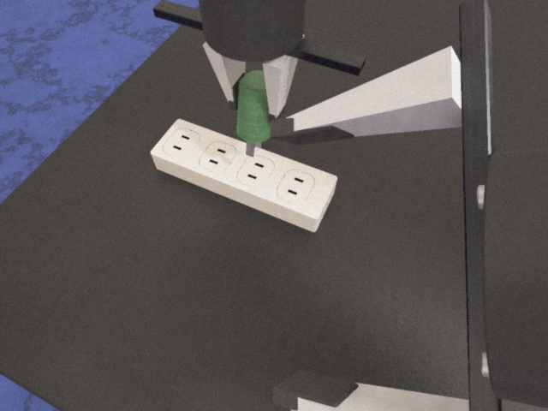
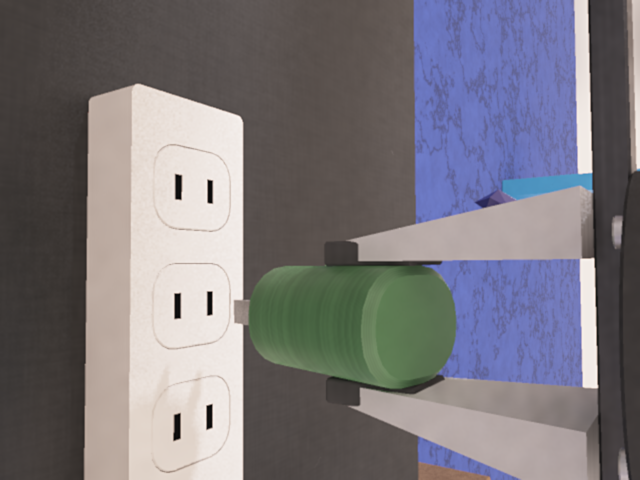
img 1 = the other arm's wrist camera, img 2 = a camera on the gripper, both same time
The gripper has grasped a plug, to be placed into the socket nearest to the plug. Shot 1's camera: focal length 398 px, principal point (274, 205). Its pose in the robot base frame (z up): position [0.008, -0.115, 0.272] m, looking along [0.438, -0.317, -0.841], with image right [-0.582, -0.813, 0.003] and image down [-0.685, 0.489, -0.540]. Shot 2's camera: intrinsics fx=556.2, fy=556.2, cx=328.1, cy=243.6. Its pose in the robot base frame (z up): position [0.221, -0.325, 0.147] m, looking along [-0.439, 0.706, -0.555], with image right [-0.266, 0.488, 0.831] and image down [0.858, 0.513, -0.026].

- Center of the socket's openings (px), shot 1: (255, 170)
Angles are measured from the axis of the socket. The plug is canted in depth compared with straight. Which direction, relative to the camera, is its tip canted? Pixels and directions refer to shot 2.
Away from the camera
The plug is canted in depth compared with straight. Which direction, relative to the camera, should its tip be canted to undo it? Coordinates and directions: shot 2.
Toward the camera
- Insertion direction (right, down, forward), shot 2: [-0.83, 0.03, 0.56]
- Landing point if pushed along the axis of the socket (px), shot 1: (254, 171)
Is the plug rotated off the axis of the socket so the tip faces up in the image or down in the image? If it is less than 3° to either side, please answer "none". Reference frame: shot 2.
none
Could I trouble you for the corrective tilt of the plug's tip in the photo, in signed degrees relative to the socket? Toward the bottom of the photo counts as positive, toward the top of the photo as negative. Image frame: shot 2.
+2°
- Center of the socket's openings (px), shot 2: (194, 304)
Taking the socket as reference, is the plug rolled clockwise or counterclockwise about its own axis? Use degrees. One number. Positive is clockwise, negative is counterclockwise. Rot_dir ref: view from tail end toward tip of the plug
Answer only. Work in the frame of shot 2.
-1
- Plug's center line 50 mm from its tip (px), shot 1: (259, 90)
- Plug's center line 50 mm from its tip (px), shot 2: (389, 323)
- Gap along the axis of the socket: 23.7 mm
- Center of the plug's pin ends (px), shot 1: (253, 151)
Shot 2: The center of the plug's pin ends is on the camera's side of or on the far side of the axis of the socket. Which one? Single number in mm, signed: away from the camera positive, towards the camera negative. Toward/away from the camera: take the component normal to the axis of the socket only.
+0.5
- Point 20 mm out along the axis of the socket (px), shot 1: (254, 154)
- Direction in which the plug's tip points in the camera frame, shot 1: [-0.11, 0.72, 0.69]
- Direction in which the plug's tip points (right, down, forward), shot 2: [-0.66, 0.03, 0.75]
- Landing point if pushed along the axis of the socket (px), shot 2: (195, 306)
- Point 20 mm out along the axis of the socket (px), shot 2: (244, 307)
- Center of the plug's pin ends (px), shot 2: (254, 309)
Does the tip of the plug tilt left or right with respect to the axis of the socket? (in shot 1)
Left
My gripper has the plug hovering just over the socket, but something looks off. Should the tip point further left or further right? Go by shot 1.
Further right.
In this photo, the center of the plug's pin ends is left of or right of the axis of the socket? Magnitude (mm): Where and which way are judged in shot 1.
Left, 0.7 mm
